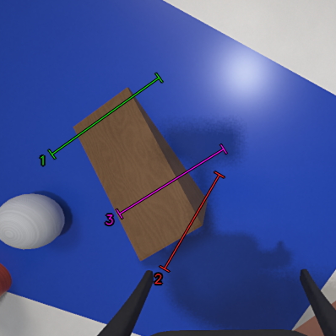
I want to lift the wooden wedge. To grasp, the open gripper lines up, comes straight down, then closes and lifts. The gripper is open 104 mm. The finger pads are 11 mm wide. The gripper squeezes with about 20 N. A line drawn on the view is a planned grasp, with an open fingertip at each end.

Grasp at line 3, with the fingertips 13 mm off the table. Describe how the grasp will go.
It's held firmly, and lifts cleanly.
